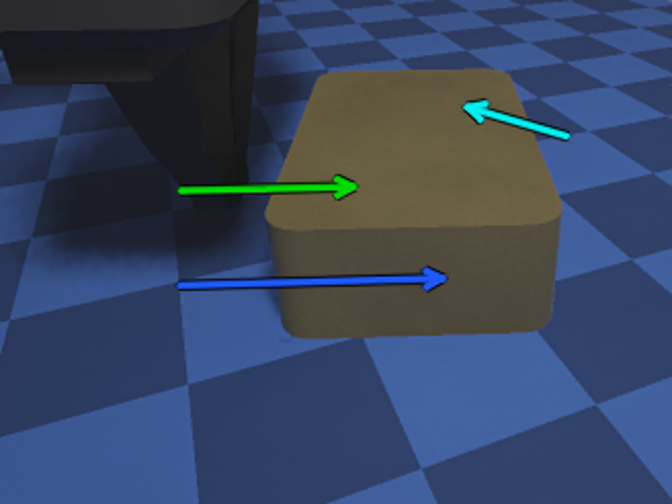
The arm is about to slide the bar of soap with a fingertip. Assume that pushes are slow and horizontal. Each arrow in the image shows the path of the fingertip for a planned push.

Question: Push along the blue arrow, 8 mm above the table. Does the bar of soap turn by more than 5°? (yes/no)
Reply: yes
